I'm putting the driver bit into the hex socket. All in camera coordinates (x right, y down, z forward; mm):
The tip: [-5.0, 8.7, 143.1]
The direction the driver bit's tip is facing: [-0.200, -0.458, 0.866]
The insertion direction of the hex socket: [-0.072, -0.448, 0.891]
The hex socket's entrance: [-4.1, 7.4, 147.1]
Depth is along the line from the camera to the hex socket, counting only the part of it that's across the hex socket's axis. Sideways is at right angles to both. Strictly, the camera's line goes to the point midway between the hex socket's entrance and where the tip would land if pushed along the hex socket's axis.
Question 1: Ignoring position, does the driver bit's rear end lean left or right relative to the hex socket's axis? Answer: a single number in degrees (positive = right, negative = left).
7

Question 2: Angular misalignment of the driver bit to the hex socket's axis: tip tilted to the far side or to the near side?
near side

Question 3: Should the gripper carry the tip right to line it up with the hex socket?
yes

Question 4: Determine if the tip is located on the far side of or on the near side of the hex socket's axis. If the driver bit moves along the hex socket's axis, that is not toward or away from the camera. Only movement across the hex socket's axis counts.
near side
